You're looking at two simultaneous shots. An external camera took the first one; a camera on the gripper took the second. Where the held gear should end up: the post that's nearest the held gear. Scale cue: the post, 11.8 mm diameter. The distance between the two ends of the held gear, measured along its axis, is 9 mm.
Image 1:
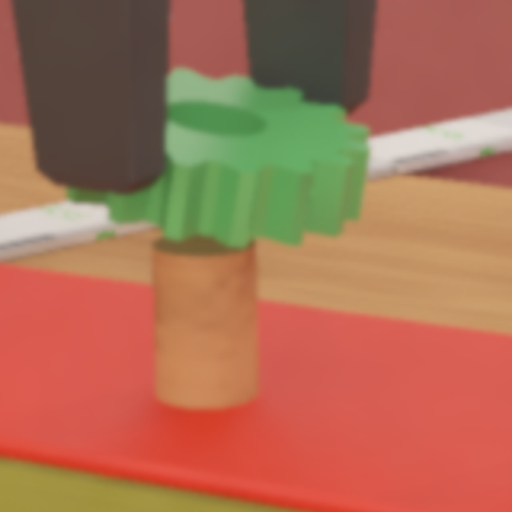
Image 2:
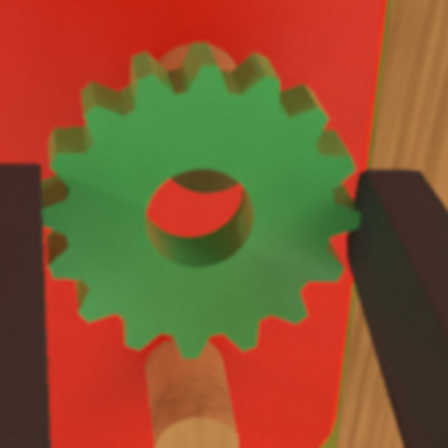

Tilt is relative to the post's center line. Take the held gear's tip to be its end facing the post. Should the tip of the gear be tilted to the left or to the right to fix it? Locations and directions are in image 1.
The tip should be tilted to the right.
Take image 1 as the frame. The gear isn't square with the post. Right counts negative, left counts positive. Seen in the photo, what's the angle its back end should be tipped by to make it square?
9°
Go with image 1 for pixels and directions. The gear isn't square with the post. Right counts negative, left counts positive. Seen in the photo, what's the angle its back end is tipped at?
-9°
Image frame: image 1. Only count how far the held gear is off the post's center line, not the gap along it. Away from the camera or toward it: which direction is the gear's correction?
Toward the camera.
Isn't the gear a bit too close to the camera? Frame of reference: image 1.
No
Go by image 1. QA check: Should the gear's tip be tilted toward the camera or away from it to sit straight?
The tip should be tilted 5° toward the camera.
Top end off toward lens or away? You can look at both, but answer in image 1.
toward
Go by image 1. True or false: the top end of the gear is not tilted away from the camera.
True
